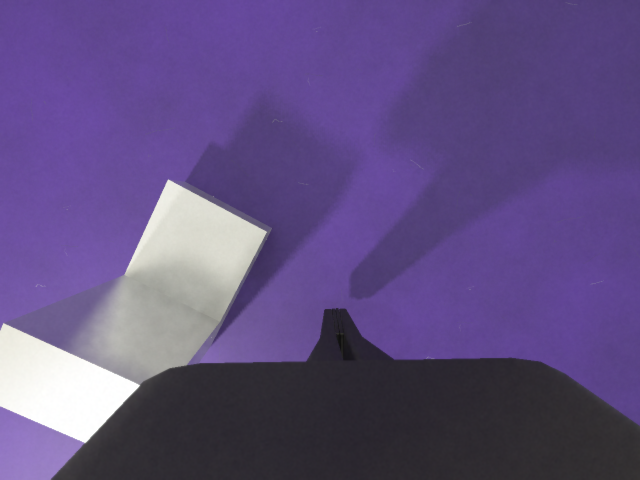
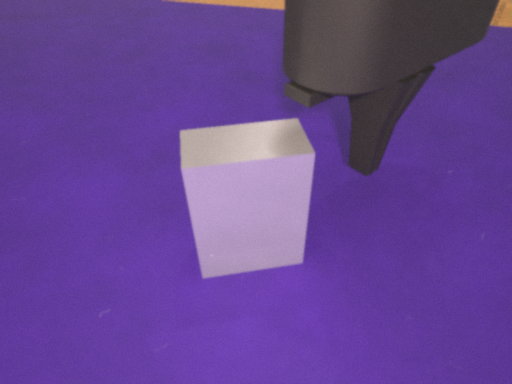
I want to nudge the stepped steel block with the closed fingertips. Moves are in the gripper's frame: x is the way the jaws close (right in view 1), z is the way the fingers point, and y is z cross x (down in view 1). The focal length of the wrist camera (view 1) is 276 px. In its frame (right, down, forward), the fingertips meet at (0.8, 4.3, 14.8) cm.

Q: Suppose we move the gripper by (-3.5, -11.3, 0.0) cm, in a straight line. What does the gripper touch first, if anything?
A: Nothing

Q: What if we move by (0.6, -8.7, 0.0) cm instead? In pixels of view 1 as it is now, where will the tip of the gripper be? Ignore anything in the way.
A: (347, 152)

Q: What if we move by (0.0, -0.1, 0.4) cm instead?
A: (334, 315)
